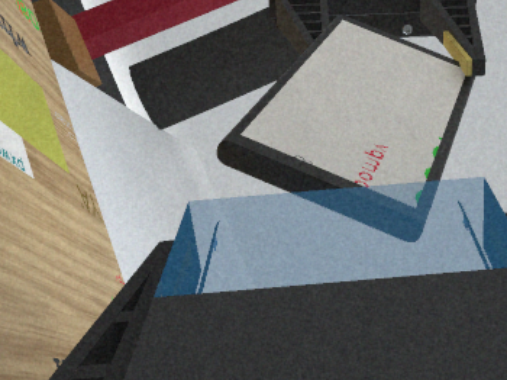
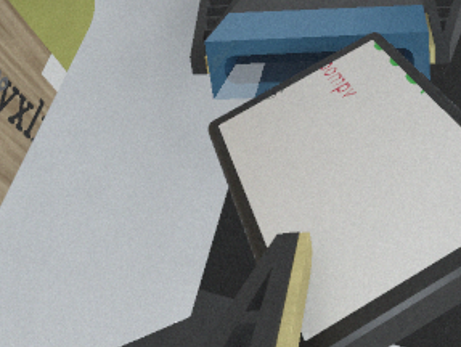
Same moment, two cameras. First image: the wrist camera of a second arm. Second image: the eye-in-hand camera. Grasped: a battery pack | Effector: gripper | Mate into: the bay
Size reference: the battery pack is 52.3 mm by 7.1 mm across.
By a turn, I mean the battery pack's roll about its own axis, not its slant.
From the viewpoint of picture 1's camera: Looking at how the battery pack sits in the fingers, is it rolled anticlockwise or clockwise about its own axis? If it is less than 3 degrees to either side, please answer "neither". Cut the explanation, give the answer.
Clockwise
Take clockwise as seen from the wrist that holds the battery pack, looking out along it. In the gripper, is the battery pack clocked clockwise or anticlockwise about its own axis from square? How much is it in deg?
18.0 degrees anticlockwise
